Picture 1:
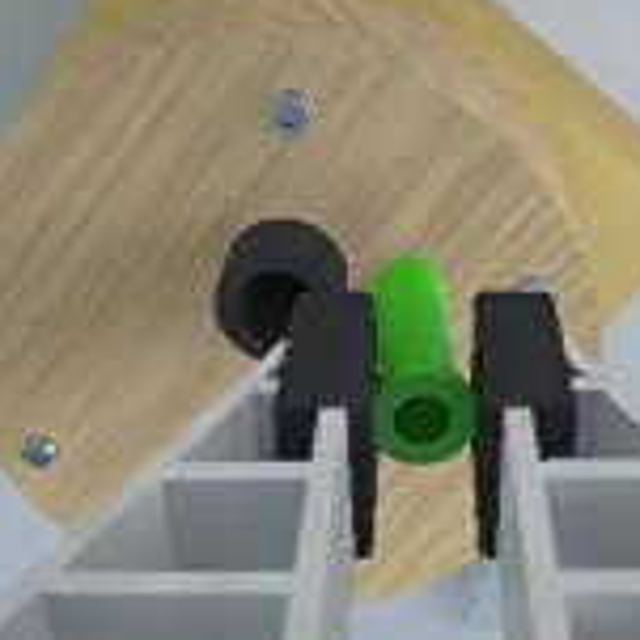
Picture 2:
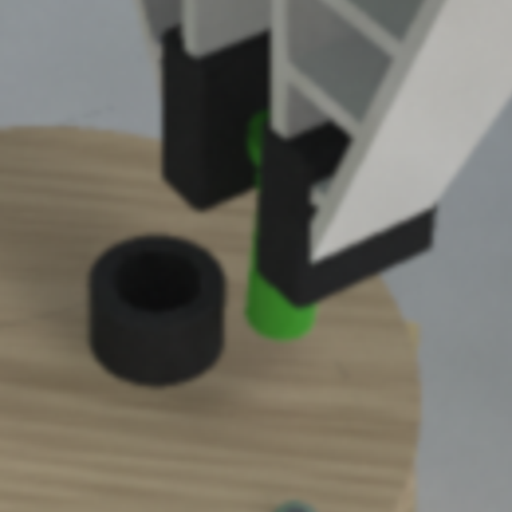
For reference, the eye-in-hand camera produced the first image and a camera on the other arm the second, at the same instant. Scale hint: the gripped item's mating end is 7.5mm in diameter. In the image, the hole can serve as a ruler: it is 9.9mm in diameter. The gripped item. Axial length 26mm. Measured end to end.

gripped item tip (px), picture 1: (407, 285)
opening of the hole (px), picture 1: (277, 311)
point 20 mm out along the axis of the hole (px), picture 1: (255, 408)
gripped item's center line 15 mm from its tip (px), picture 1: (415, 357)
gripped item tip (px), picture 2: (280, 314)
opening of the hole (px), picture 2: (156, 278)
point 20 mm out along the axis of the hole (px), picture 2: (157, 138)
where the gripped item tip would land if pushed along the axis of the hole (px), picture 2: (278, 342)
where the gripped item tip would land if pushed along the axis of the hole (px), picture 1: (408, 268)
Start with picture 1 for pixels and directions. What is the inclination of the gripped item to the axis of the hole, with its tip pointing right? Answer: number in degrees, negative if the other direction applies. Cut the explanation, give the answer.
-3
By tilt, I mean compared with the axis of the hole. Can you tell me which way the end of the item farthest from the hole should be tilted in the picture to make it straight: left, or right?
Left
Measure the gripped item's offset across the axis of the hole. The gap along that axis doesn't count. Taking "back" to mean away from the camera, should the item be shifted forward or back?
back
